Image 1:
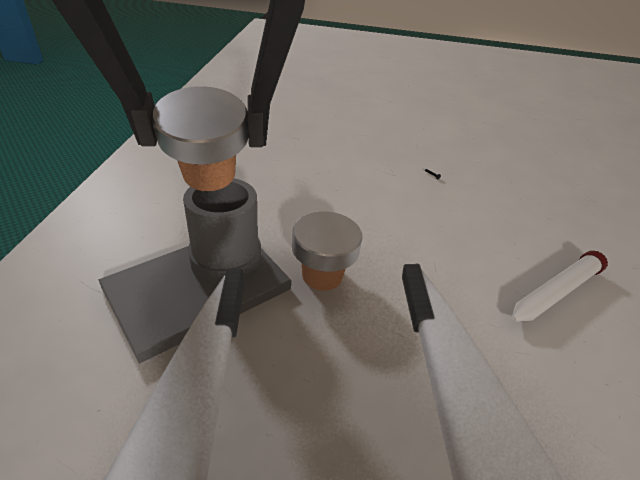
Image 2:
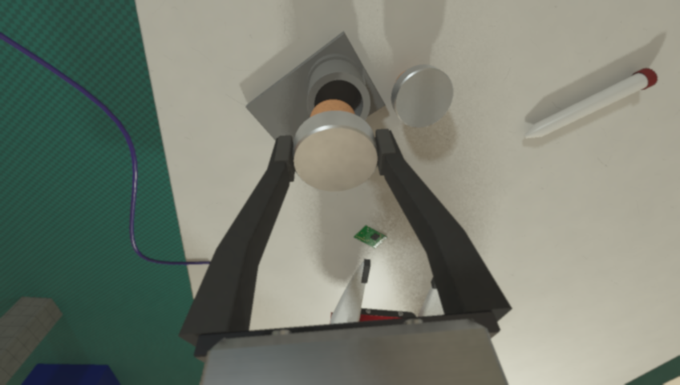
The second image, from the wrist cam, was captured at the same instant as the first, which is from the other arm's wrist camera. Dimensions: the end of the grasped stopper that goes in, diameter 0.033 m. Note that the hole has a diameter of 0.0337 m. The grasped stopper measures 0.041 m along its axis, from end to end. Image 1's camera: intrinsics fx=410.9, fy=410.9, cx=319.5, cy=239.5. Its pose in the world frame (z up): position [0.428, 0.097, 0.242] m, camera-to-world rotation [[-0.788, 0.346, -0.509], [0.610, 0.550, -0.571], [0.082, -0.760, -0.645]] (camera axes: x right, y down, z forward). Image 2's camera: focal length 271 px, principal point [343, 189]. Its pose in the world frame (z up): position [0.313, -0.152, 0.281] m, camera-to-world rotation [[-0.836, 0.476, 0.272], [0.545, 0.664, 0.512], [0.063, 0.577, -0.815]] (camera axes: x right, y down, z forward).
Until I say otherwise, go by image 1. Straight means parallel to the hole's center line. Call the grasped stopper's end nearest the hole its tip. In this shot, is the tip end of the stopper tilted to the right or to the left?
It's tilted to the right.
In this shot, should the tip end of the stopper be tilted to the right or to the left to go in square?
It should be tilted to the left.
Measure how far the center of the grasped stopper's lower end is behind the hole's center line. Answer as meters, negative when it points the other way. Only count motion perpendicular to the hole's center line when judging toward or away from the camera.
-0.0029
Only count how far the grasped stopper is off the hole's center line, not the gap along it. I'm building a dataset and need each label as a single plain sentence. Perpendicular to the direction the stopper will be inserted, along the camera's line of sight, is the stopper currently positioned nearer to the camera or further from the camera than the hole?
It is positioned nearer to the camera.
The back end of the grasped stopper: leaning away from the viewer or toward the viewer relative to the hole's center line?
toward
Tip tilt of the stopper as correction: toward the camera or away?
As correction, the tip should be tilted 11° toward the camera.
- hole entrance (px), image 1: [220, 195]
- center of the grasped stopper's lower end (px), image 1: [209, 173]
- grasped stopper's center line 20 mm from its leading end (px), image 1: [205, 145]
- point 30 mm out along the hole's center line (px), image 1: [216, 151]
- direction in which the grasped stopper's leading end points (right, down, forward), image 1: [-0.10, 0.62, 0.78]
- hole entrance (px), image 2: [338, 105]
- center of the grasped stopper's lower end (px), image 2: [333, 120]
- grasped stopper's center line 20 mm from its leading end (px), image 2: [334, 139]
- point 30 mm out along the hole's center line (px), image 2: [341, 122]
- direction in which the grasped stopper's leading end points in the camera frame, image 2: [-0.07, -0.73, 0.69]
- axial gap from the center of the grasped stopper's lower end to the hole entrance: 0.0182 m
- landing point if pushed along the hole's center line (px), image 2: [332, 111]
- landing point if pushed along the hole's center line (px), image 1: [212, 199]
